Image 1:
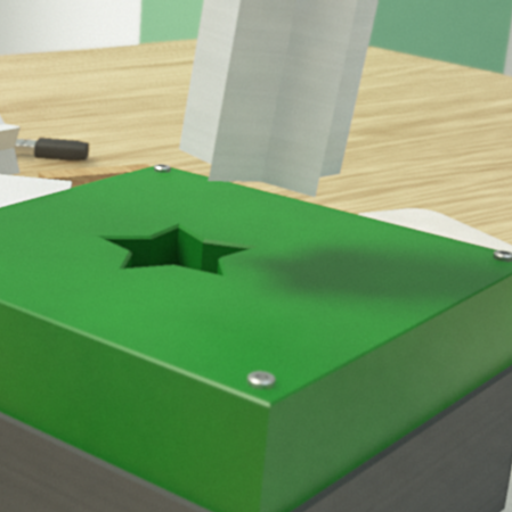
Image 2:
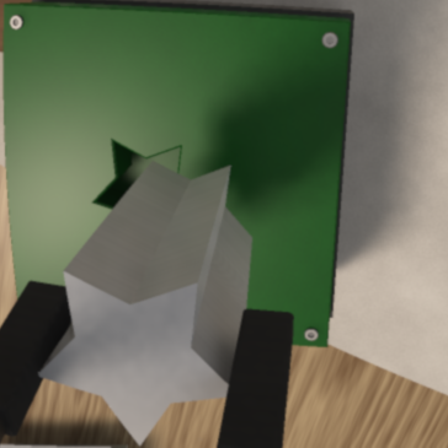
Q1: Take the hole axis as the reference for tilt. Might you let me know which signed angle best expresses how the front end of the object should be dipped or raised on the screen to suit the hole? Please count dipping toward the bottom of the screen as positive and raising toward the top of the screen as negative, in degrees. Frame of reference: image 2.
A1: -2°

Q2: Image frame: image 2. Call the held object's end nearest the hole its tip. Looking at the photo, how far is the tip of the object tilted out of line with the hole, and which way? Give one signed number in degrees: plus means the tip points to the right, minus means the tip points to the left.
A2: -5°

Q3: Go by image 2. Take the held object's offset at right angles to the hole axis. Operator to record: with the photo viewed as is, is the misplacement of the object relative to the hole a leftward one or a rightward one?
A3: Rightward

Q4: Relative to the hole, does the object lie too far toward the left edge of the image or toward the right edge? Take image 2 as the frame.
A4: It lies too far toward the right edge.
